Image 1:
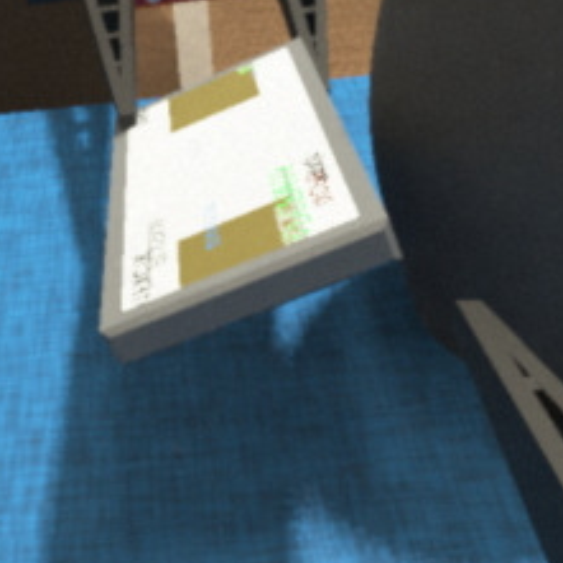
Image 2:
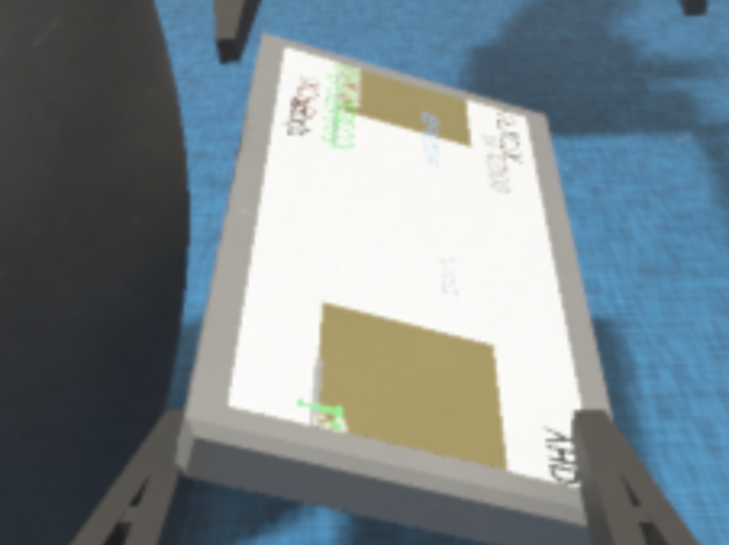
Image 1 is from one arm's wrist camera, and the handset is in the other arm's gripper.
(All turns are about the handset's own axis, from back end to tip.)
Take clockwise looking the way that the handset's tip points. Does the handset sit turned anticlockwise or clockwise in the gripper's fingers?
clockwise
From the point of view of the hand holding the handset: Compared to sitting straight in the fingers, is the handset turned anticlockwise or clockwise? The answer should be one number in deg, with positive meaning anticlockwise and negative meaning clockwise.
-17
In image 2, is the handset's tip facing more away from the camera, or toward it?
away
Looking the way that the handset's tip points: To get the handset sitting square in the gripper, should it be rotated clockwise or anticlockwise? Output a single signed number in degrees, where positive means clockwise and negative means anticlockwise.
-17
